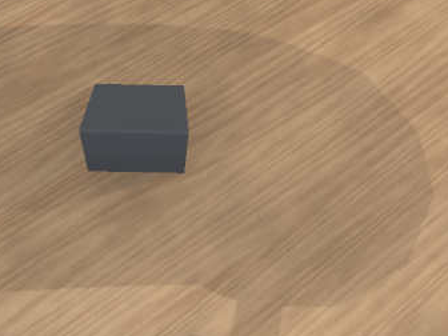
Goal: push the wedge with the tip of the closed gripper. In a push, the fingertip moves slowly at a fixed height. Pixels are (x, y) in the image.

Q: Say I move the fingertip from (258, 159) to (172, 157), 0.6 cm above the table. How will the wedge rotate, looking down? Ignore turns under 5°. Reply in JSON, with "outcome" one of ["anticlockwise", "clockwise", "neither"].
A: {"outcome": "clockwise"}

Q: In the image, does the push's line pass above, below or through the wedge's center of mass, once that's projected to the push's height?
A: Below it

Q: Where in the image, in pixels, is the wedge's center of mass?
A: (136, 127)

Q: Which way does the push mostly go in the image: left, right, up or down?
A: left
